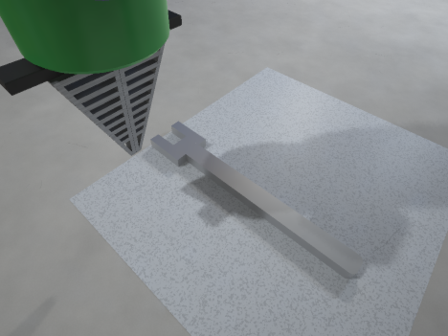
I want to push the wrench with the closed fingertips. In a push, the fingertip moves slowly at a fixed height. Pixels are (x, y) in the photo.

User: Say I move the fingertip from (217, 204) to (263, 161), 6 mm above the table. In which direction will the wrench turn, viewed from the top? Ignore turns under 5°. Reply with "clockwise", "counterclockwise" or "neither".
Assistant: counterclockwise
